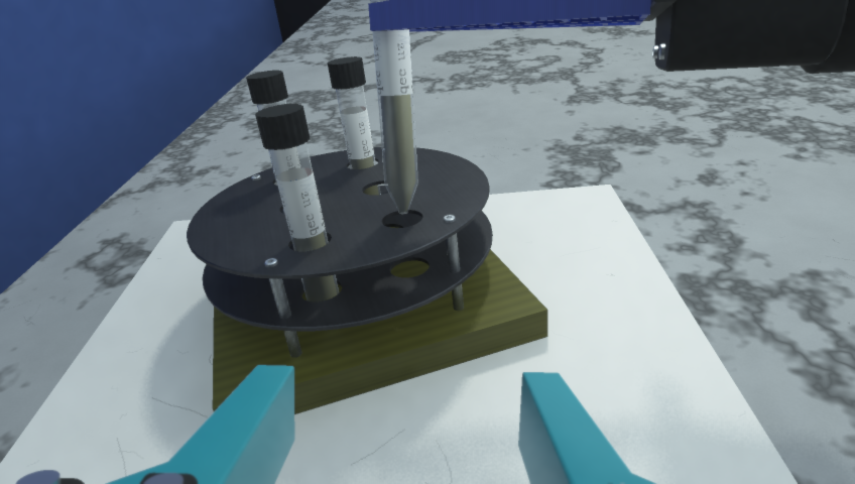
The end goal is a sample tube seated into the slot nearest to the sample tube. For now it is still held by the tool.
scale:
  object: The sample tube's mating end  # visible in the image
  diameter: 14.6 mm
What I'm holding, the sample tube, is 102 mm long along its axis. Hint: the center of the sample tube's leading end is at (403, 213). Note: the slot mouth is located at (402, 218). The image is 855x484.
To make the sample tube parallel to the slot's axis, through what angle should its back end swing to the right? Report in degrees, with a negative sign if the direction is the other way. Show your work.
Tip at (403, 213)
50 mm back along its center line: (395, 95)
If it were straight, that would be at (387, 100)
The difference has a component of 9.1 px to the right
At about 2.46 px/mm, that's 9.1 / 2.46 = 3.7 mm
Its back end leans asin(3.7 / 50) = 4° that way, so its tip points to the left
Final answer: -4
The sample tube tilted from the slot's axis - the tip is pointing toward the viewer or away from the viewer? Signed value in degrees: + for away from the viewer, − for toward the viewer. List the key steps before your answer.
If it were straight, the sample tube would be seen about 66° from end-on
It's seen about 76° from end-on
Its back end leans 76 - 66 = 10° away from the viewer, so its tip points toward the viewer
Final answer: -10
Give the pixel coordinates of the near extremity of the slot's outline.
(403, 227)
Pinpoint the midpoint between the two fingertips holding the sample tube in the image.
(379, 18)
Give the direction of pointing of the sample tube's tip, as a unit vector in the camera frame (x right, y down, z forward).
[0.06, 0.95, 0.29]
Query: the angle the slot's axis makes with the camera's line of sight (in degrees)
65
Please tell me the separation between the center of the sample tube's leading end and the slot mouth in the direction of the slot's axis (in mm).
2.8
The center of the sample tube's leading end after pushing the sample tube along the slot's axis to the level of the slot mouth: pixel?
(404, 218)
